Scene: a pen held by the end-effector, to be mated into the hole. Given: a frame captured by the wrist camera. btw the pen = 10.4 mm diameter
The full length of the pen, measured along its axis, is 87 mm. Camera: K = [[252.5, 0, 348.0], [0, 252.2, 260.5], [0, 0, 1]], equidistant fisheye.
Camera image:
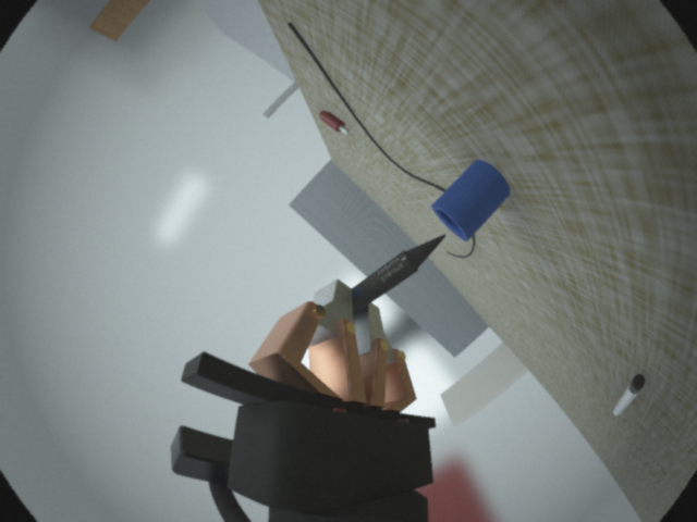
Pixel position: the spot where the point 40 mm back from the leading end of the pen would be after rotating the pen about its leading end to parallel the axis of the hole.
(375, 302)
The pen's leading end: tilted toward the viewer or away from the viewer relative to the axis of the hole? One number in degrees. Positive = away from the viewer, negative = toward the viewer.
-8
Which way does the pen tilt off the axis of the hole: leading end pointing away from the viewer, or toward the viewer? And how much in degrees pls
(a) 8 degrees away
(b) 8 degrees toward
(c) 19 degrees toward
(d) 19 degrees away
b
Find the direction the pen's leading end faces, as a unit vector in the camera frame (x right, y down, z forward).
[0.74, -0.58, -0.35]
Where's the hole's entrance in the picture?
(449, 223)
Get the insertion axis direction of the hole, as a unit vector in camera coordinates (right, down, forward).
[0.69, -0.70, -0.19]
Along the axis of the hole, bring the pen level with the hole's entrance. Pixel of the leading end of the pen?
(453, 226)
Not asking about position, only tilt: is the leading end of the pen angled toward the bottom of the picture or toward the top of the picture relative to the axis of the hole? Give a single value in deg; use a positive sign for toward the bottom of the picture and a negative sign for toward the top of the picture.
+9
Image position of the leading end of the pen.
(445, 235)
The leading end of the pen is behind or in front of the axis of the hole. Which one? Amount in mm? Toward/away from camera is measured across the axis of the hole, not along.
Can't tell exactly from this view: probably between 5 mm in front and 5 mm behind. A closer look or another angle would help.
